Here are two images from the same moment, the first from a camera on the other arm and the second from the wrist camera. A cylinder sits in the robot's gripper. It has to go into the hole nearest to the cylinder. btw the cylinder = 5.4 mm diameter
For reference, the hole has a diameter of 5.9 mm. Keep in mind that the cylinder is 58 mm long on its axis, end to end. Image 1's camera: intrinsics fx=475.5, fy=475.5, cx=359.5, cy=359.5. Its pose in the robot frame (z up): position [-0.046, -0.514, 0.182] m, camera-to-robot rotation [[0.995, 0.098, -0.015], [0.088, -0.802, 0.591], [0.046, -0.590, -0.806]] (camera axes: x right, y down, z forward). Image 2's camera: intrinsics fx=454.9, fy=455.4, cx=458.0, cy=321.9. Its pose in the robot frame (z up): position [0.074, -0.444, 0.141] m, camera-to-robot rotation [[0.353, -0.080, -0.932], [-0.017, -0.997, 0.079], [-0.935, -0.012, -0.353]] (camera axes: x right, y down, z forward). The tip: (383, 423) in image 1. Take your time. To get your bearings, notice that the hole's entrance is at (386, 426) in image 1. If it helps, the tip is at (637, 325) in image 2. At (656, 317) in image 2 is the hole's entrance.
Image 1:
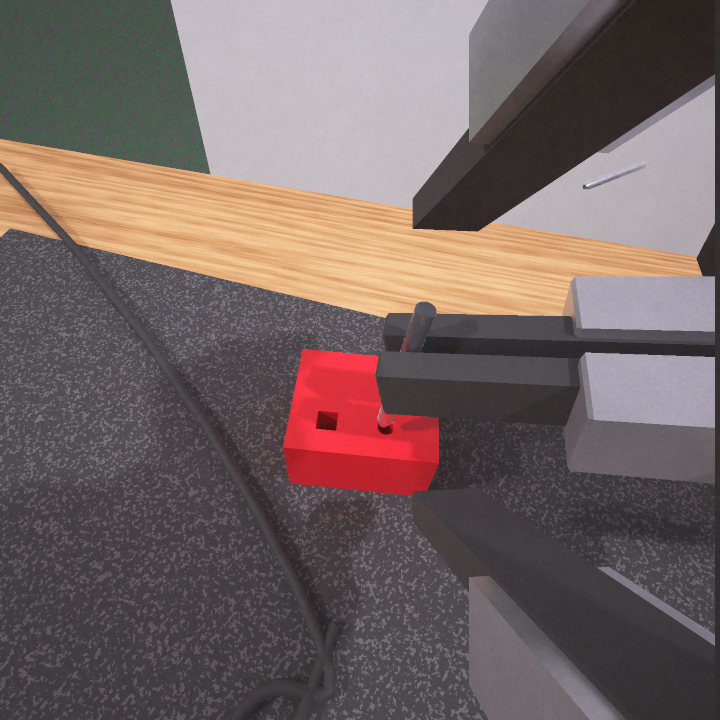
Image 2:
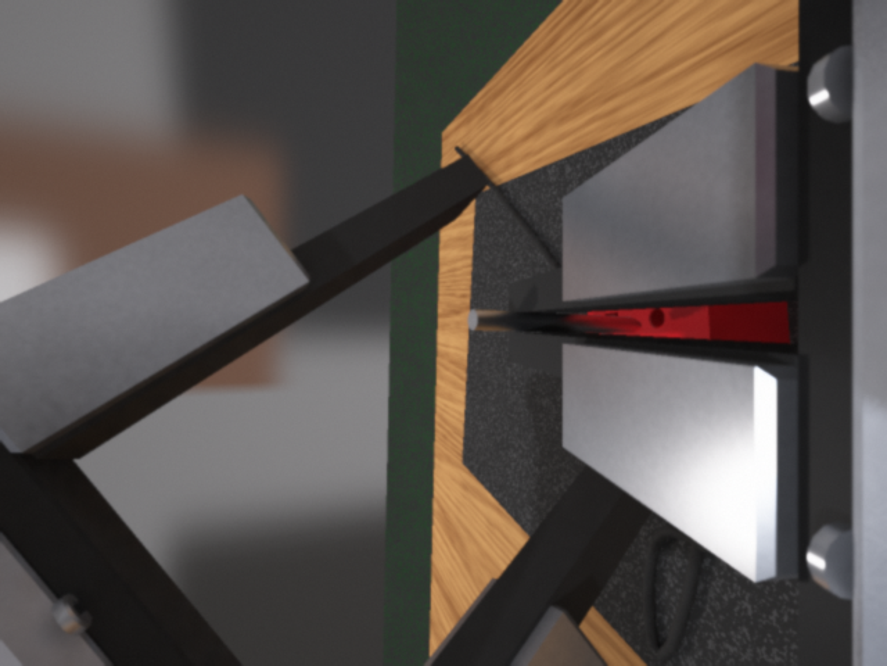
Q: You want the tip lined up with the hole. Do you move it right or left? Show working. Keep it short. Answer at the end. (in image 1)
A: Tip at (383, 423), hole at (386, 426)
Gap along the axis ≈ 6.4 mm
Pushed straight in, it lands at (381, 432)
Its miss has a component of 3.4 px left
Scale that way ≈ 2.83 px/mm
Offset = 3.4 / 2.83 = 1.2 mm
So: Right
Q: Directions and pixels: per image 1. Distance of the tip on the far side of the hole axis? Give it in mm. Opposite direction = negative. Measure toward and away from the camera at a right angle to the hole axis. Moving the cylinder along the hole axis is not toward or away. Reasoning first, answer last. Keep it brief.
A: Image 1: tip at (383, 423), hole at (386, 426)
Image 2: tip at (637, 325), hole at (656, 317)
Let g be the gap along the axis, d the offset away from image 1's camera, and s the offset to the right in image 1
s ≈ -1.2 mm
In image 1 it looks 0.9 mm out along the axis: 0.48 g + 0.88 d + 0.01 s = 0.9
In image 2 it looks 5.4 mm out along the axis: 0.72 g - 0.7 s = 5.4
Solving: g = 6.3 mm, d = -2.4 mm
So: -2.4
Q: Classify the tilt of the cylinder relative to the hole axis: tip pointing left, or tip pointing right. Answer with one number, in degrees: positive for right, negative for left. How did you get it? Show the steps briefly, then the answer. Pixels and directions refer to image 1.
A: Tip at (383, 423)
50 mm back along its center line: (417, 330)
If it were straight, that would be at (399, 329)
The difference has a component of 18.0 px right
At about 3.89 px/mm, that's 18.0 / 3.89 = 4.6 mm
Its back end leans asin(4.6 / 50) = 5° that way, so its tip points left
So: -5
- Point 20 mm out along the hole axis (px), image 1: (391, 397)
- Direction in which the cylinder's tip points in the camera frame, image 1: [-0.14, 0.58, 0.80]
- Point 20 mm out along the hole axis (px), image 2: (604, 316)
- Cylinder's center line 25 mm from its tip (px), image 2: (574, 323)
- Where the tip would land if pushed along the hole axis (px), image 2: (653, 325)
